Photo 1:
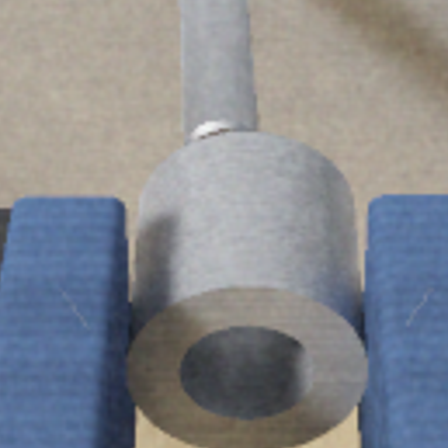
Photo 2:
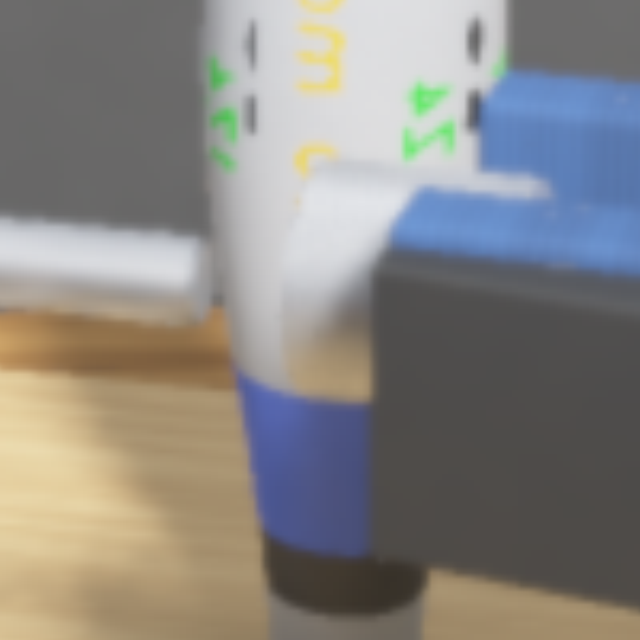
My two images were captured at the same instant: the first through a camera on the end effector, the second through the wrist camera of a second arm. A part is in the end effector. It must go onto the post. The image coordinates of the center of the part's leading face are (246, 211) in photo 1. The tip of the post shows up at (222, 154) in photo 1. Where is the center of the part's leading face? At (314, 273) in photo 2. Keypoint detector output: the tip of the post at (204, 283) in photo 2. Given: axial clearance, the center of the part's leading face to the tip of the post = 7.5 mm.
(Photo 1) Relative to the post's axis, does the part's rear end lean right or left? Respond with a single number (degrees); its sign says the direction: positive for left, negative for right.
3

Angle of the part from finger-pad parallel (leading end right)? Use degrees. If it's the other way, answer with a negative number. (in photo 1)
0

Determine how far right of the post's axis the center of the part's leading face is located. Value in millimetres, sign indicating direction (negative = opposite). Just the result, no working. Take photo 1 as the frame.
2

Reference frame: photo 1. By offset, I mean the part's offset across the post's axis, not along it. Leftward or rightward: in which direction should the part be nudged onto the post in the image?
Leftward
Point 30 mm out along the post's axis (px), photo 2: (638, 330)
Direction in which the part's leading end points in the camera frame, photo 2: [-0.94, -0.10, 0.33]
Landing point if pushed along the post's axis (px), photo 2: (210, 262)
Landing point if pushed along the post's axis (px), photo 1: (241, 144)
